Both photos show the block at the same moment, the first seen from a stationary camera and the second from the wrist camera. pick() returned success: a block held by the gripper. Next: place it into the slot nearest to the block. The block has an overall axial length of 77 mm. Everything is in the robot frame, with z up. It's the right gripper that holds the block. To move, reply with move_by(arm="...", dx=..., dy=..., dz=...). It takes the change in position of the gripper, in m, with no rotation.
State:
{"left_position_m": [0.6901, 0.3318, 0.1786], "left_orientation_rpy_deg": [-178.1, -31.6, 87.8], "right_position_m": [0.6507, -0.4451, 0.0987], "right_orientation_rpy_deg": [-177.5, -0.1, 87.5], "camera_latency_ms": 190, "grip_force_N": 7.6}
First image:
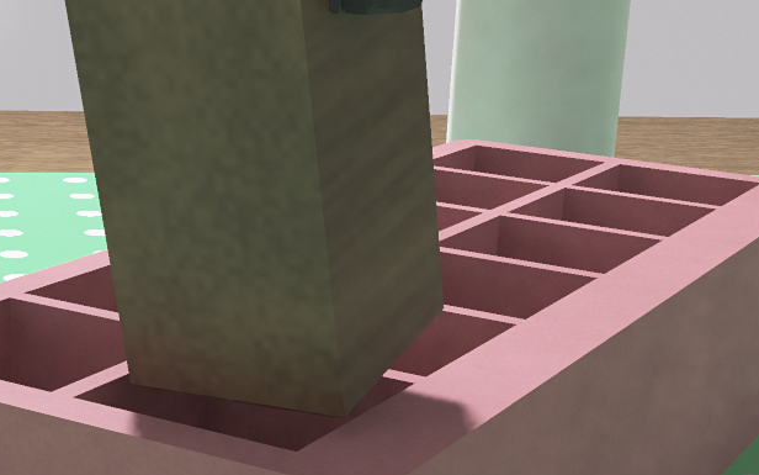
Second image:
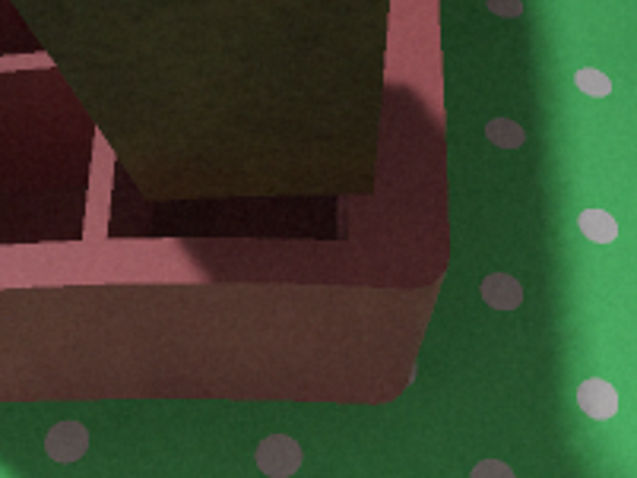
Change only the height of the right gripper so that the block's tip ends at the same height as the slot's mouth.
move_by(arm="right", dx=0.0000, dy=0.0000, dz=-0.0052)
